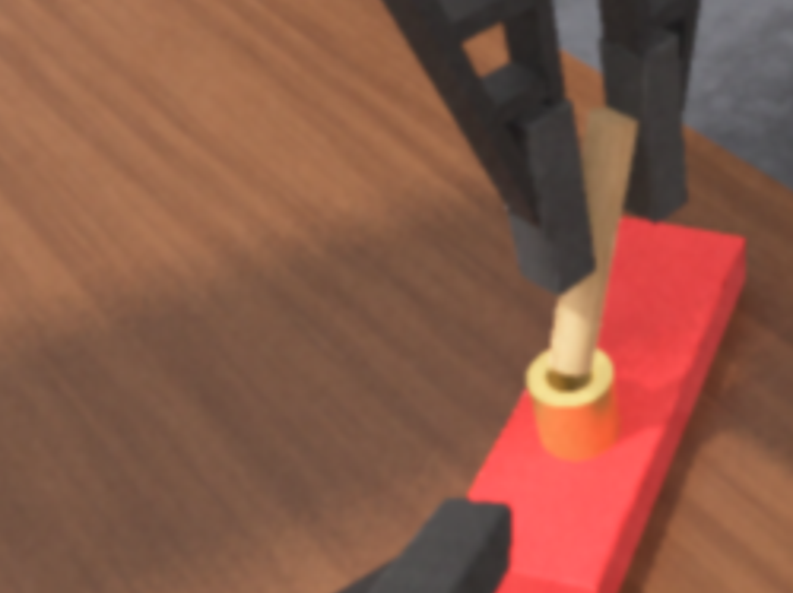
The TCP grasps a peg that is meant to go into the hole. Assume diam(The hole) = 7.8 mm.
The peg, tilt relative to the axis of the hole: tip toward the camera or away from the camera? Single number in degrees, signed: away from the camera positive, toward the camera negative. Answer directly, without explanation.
-13

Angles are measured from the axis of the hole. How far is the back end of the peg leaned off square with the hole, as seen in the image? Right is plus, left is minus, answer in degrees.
17°

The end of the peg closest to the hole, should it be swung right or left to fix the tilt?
It should be swung right.

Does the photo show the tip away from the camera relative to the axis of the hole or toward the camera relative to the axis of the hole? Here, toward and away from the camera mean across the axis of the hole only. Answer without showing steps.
Toward

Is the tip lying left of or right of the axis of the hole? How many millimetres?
0 mm

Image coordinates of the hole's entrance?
(570, 374)

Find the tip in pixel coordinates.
(571, 363)

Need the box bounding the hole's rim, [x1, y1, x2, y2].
[547, 358, 593, 391]

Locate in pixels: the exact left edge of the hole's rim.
(547, 378)

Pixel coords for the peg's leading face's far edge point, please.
(567, 352)

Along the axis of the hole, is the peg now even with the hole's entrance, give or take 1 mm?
No

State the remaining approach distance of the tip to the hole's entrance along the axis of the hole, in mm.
8 mm

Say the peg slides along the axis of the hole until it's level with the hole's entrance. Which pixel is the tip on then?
(576, 394)
